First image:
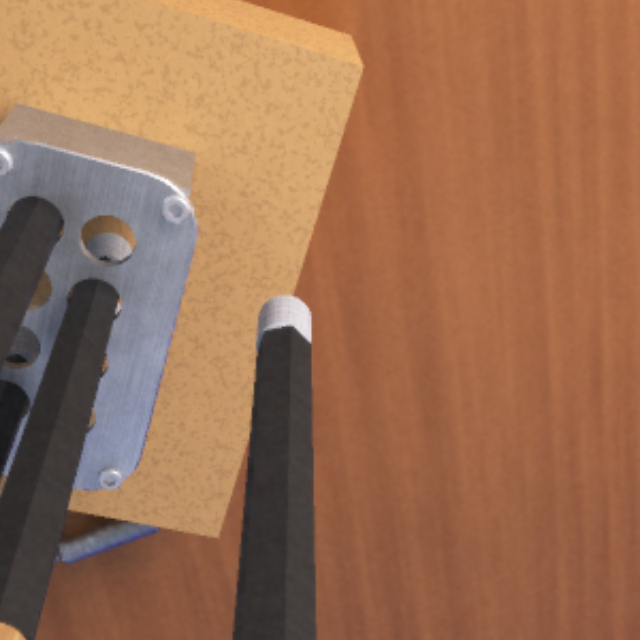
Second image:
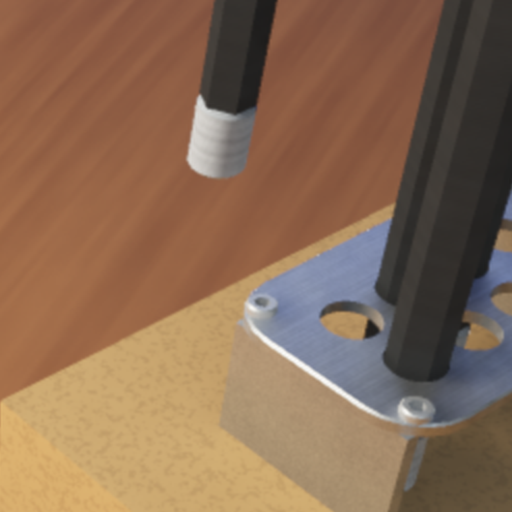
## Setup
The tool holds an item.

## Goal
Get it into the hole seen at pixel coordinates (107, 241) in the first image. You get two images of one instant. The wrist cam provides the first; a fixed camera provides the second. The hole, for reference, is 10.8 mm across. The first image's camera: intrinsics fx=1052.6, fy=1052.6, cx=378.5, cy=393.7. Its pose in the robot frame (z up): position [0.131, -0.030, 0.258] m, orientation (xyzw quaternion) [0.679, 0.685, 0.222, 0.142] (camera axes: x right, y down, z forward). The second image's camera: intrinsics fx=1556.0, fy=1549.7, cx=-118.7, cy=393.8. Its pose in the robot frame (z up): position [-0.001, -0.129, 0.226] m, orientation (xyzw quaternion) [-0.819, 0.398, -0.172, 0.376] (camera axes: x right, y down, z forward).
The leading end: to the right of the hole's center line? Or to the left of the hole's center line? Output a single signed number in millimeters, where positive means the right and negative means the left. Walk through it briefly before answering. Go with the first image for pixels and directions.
Leading end at (284, 317), hole at (107, 241)
Gap along the axis ≈ 12.0 mm
Pushed straight in, it lands at (283, 292)
Its miss has a component of 180.2 px to the right
Scale that way ≈ 5.05 px/mm
Offset = 180.2 / 5.05 = 35.7 mm
Answer: 35.7
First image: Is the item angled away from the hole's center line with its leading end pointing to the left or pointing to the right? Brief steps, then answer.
Leading end at (284, 317)
50 mm back along its center line: (280, 450)
If it were straight, that would be at (294, 457)
The difference has a component of 14.8 px to the left
At about 6.45 px/mm, that's 14.8 / 6.45 = 2.3 mm
Its rear end leans asin(2.3 / 50) = 3° that way, so its leading end points to the right
Answer: right
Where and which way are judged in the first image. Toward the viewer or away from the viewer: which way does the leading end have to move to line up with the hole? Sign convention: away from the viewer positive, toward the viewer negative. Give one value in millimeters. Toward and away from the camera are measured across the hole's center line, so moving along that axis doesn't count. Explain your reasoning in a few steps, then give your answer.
The first image: leading end at (284, 317), hole at (107, 241)
The second image: leading end at (215, 165), hole at (351, 319)
Let g be the gap along the axis, d the offset away from the first image's camera, and s the offset to the right in the first image
s ≈ 35.7 mm
In the first image it looks 3.3 mm out along the axis: 0.39 g + 0.9 d - 0.2 s = 3.3
In the second image it looks 22.5 mm out along the axis: 0.8 g + 0.54 d + 0.27 s = 22.5
Solving: g = 11.7 mm, d = 6.5 mm
Answer: -6.5
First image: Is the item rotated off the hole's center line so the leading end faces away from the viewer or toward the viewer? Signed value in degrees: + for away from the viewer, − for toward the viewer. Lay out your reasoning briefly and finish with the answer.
Leading end at (284, 317)
50 mm back along its center line: (280, 450)
If it were straight, that would be at (294, 457)
The difference has a component of 5.5 px toward the viewer
At about 5.47 px/mm, that's 5.5 / 5.47 = 1.0 mm
Its rear end leans asin(1.0 / 50) = 1° that way, so its leading end points away from the viewer
Answer: 1
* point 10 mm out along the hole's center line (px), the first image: (101, 260)
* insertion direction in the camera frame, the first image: [-0.11, -0.50, 0.86]
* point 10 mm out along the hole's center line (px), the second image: (362, 272)
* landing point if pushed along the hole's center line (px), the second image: (207, 220)
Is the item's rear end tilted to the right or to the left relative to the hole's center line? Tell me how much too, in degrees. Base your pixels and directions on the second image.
right, 2°
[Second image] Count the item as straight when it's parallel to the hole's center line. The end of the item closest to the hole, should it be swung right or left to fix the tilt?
It should be swung right.
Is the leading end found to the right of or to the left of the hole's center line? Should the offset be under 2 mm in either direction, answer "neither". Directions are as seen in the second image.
left
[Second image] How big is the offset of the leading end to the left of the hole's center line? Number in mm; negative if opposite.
27.7
